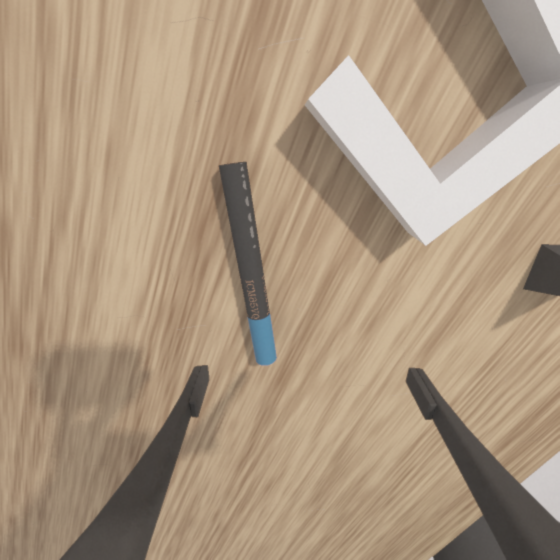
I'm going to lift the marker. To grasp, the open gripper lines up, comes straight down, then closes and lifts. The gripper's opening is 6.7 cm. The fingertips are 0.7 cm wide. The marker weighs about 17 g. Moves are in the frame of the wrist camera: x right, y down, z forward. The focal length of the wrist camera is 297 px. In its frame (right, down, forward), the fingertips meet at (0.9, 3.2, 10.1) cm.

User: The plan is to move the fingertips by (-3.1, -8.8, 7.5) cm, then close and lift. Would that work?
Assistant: Yes

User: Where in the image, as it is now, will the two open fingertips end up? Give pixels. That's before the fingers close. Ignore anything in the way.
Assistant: (187, 183) and (300, 184)

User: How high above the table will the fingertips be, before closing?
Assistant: 0.4 cm
